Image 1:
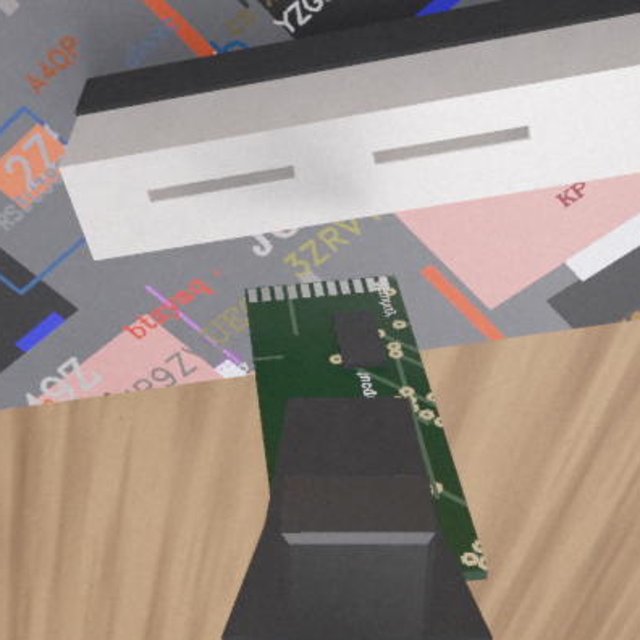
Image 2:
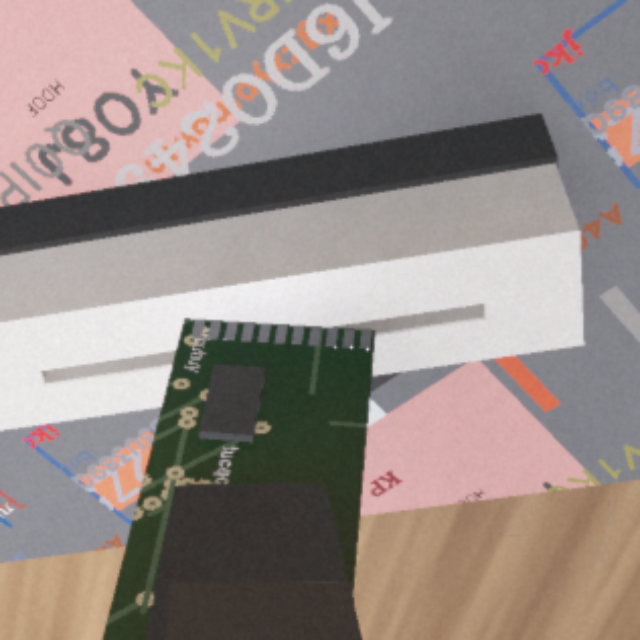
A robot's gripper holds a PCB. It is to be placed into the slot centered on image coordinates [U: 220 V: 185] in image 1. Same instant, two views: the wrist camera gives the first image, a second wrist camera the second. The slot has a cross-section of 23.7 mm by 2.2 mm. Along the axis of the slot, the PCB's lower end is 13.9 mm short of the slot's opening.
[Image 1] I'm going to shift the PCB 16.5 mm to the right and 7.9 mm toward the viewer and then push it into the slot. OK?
No. That move goes the wrong way. Tilt the PCB's tail end 7 degrees to the left and 2 degrees away from the viewer, pivoting on its tip. Roll it 10 degrees anticlockwise, as seen from its tail end. Move the PCB 16.5 mm to the left and 7.9 mm toward the viewer. Then push it straight in.
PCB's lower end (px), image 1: x=320, y=285
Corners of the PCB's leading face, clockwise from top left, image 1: x=244, y=287, x=394, y=274, x=394, y=282, x=245, y=296
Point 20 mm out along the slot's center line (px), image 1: x=210, y=257
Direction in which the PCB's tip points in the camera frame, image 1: [-0.09, -0.61, 0.79]
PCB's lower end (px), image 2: x=279, y=328
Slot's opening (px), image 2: x=393, y=325
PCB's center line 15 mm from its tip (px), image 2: x=265, y=407
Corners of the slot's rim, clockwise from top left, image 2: x=303, y=332, x=484, y=304, x=485, y=318, x=306, y=345
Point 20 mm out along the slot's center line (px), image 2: x=408, y=420
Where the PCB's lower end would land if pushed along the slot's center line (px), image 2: x=276, y=265
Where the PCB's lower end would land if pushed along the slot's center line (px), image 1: x=320, y=234
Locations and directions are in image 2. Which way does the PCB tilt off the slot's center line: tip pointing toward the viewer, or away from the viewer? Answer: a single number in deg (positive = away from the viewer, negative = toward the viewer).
-1
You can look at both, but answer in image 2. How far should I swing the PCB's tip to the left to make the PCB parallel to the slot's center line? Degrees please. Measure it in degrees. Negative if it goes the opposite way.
+8
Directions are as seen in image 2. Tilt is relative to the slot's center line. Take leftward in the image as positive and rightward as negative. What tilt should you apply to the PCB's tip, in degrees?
8°
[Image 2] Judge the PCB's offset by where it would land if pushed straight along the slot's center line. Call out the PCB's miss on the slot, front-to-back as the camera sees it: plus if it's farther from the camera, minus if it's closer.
-11.5 mm
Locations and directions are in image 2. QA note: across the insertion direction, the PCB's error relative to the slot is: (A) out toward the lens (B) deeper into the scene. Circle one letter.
A
